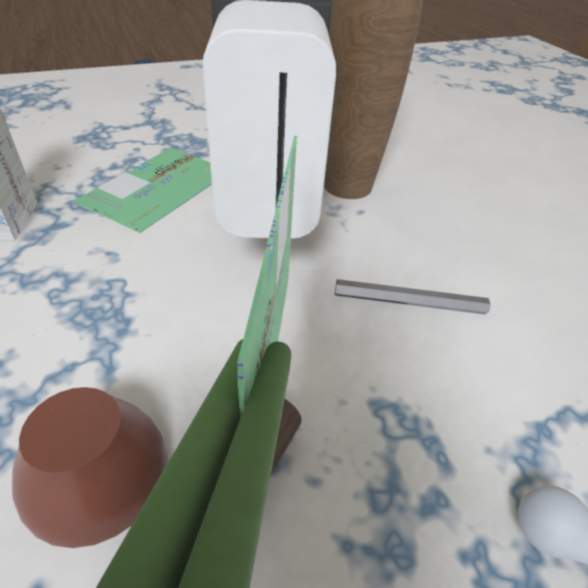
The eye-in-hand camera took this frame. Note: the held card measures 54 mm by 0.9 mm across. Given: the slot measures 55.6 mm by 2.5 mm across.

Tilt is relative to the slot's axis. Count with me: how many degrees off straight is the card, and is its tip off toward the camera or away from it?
4 degrees, away from the camera.
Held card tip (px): (290, 216)
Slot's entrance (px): (280, 154)
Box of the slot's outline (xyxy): [275, 72, 287, 219]

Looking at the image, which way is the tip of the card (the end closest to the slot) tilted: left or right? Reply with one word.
right

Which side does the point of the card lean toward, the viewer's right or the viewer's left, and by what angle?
The viewer's right, 7°
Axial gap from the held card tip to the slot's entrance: 28.0 mm
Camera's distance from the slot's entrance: 17.3 cm

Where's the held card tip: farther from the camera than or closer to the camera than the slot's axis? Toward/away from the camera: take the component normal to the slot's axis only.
Farther

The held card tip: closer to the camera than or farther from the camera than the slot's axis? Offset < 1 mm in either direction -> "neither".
Farther
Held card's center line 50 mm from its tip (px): (269, 324)

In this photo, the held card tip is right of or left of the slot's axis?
Right
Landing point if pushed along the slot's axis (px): (289, 172)
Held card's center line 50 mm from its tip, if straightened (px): (294, 333)
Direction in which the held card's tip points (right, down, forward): [0.10, -0.65, 0.76]
